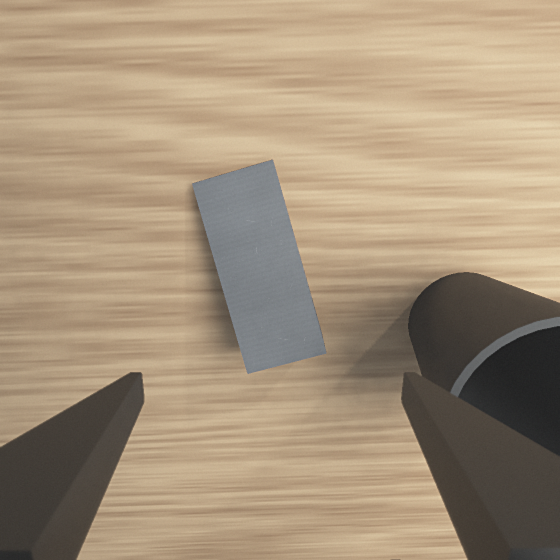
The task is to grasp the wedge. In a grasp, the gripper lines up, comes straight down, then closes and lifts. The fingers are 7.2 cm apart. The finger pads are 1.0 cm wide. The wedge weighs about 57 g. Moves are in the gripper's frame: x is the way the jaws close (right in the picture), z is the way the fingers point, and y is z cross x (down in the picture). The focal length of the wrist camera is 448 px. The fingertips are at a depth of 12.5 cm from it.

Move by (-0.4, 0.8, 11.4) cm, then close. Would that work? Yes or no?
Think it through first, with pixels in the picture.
Open fingertips: (197, 280) and (334, 281)
Their height above the table: 0.8 cm
Way in: clear.
The fingers overlap it by 1.2 cm from their tips.
Width at the pads: 4.6 cm
Once gripped, the pads press on it about 15° from head-on.
Weight: about 57 g
Center of mass: (267, 288), 0.4 cm horizontally from the middle of where it's gripped
The pads can hold that.
Answer: Yes
